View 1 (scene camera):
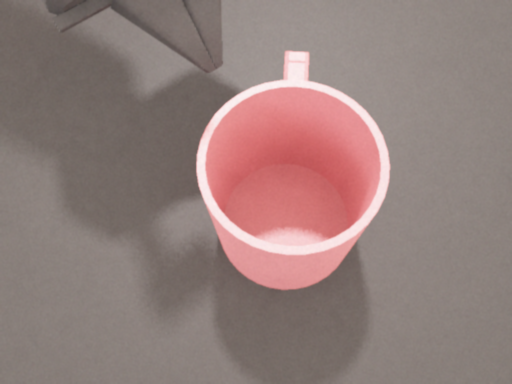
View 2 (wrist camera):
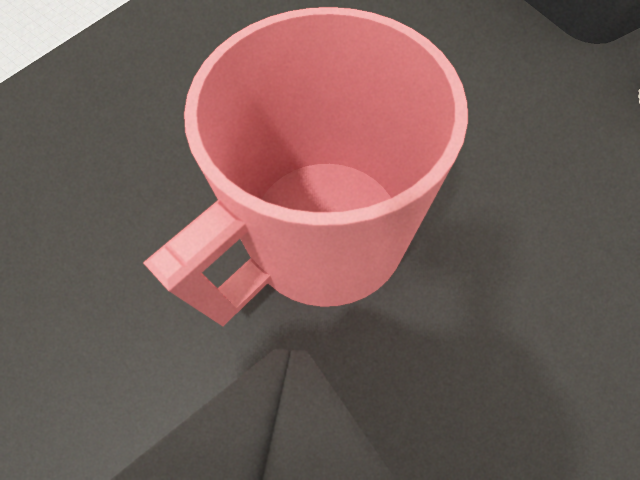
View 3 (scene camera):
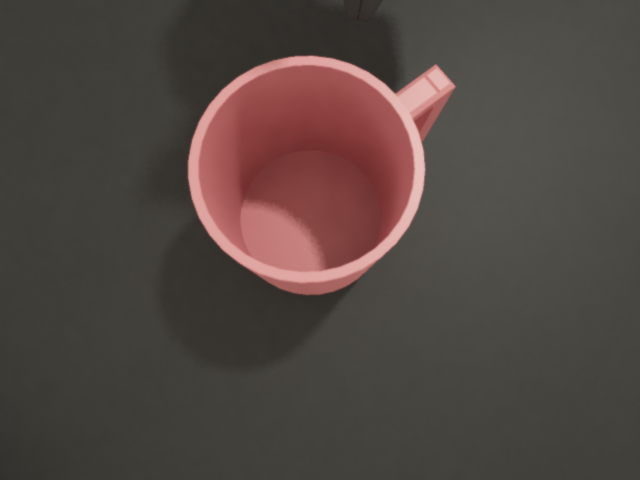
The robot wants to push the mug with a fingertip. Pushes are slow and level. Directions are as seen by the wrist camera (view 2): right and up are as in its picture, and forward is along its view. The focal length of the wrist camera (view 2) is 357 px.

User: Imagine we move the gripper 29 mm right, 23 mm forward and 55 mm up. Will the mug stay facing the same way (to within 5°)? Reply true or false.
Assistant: false
